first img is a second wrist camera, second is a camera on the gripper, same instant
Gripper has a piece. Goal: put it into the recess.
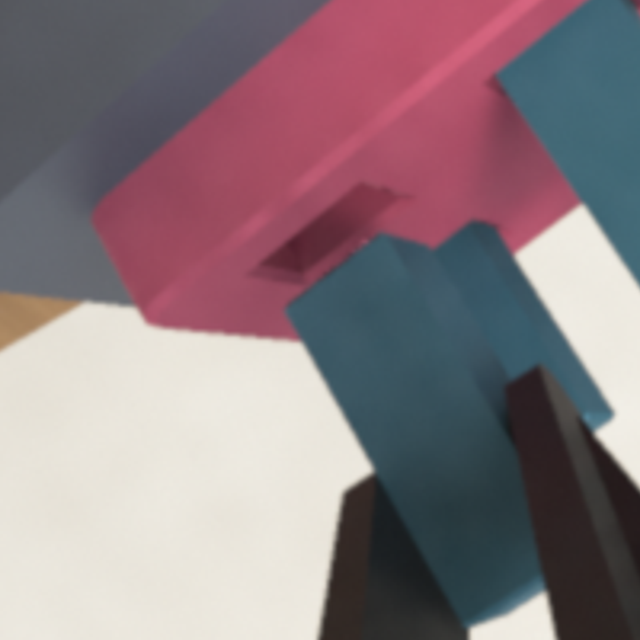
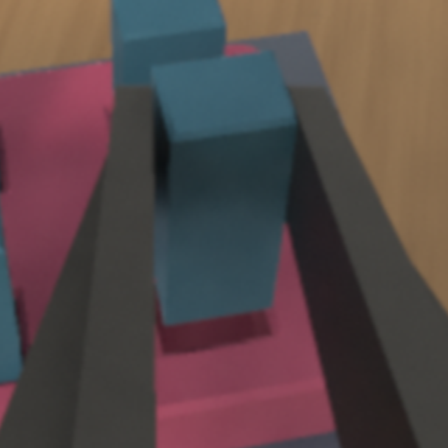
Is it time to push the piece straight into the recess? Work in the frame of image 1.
Yes. It's lined up and straight, so slide it straight in.
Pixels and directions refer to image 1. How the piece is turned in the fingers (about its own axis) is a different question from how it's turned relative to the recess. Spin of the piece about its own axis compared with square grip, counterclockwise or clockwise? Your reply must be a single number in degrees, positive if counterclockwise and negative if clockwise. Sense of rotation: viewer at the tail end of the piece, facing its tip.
11
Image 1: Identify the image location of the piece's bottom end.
(354, 272)
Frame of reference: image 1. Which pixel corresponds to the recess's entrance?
(333, 236)
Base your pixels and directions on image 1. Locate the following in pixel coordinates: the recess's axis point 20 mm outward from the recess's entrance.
(416, 376)
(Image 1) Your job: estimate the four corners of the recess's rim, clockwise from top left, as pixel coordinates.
(255, 271), (359, 187), (407, 203), (309, 280)
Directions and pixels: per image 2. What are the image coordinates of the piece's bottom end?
(209, 282)
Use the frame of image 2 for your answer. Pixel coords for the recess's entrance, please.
(208, 301)
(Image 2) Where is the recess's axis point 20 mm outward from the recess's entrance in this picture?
(213, 223)
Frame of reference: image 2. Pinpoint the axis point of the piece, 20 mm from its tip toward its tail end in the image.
(215, 200)
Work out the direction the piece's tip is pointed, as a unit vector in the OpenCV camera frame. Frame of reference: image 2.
[-0.01, 0.72, 0.69]
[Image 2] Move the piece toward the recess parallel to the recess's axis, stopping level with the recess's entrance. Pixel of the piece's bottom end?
(208, 301)
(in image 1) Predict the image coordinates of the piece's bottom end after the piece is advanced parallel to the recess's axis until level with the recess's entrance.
(333, 236)
